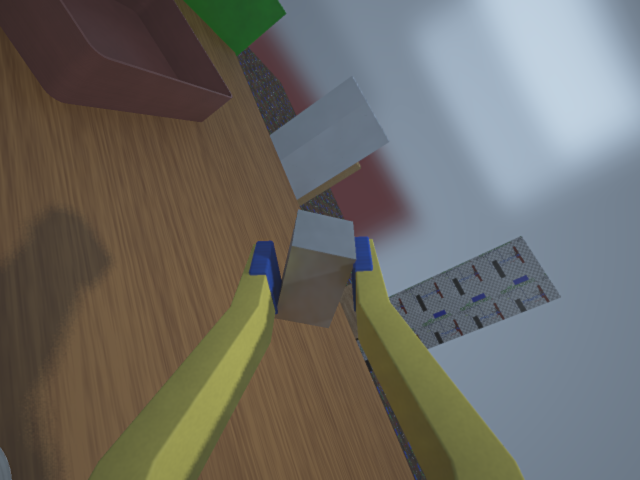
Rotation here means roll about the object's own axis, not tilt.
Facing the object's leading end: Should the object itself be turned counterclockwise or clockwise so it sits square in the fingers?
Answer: Clockwise
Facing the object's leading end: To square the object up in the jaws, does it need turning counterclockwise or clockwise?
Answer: Clockwise
